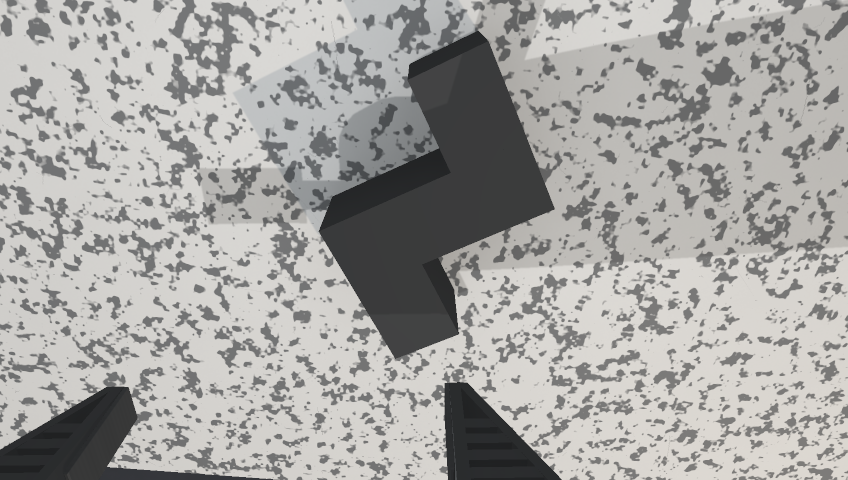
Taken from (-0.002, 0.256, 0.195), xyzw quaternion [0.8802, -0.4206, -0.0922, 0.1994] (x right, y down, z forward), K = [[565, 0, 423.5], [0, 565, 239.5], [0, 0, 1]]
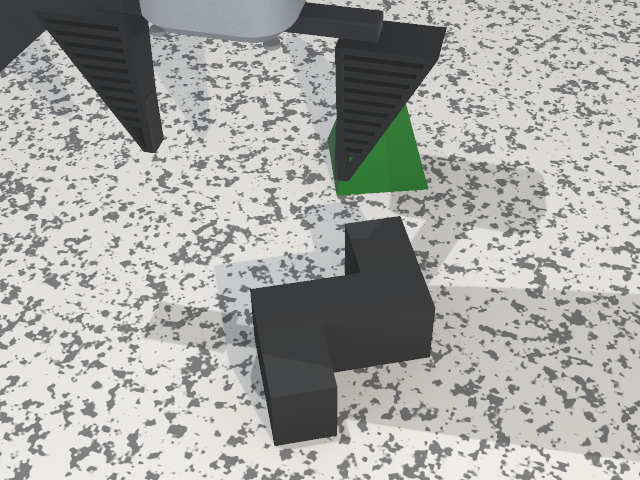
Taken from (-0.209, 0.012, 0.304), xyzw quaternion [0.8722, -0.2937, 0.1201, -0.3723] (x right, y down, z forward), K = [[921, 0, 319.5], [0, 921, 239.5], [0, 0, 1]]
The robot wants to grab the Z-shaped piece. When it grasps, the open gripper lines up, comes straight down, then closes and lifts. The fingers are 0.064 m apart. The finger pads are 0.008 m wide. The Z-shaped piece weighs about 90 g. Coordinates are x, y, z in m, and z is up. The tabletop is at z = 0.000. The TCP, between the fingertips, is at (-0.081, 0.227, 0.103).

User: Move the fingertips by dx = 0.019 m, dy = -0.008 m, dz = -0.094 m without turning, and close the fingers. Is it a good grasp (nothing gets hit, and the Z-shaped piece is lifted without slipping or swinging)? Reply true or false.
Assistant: false
